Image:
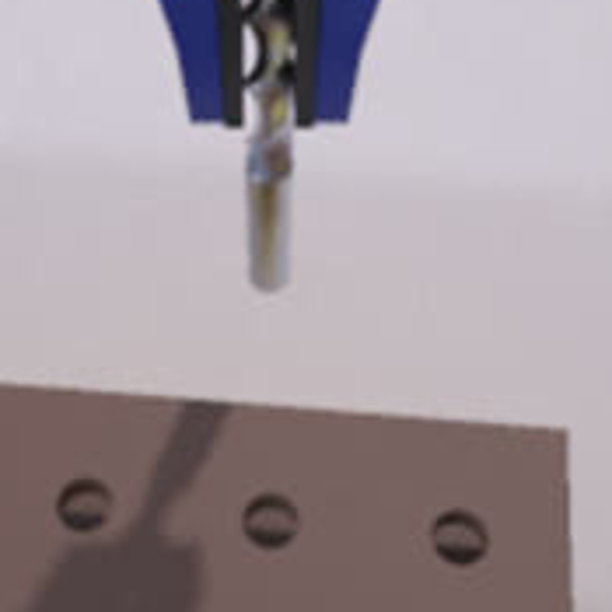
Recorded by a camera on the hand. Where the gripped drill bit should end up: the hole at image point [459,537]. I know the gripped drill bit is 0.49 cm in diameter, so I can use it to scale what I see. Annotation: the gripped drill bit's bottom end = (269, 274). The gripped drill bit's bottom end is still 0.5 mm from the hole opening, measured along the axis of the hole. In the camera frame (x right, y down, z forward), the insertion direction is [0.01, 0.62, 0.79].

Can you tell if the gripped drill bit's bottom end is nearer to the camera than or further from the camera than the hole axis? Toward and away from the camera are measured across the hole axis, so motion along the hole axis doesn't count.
Further

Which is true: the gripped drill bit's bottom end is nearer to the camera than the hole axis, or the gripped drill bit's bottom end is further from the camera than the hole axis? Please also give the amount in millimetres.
Further, 28.8 mm

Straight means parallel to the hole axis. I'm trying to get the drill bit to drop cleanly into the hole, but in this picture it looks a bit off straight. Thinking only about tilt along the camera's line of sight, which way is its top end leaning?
Toward the camera

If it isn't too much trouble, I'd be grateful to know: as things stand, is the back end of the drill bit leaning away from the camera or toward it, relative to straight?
Toward

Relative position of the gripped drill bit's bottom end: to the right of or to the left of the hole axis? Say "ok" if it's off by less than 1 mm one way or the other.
Left

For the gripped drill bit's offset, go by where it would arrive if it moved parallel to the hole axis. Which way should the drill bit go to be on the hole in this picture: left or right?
right
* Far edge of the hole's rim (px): (461, 509)
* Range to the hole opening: 17.0 cm
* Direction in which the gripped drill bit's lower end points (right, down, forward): [0.00, 0.47, 0.88]
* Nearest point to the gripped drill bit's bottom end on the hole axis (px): (460, 535)
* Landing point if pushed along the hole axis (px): (269, 277)
